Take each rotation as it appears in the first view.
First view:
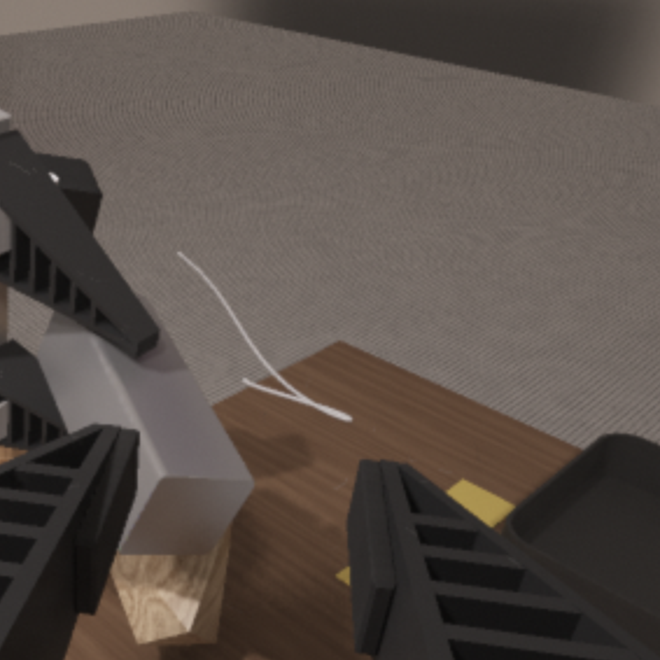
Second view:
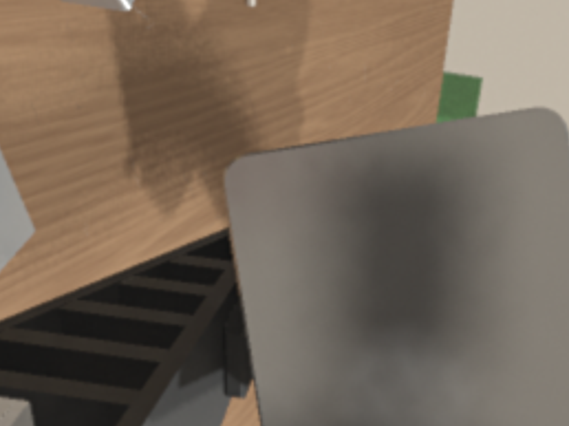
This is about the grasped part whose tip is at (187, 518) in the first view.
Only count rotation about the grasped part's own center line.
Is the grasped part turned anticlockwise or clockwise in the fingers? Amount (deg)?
16.0° clockwise
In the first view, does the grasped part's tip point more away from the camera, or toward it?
toward
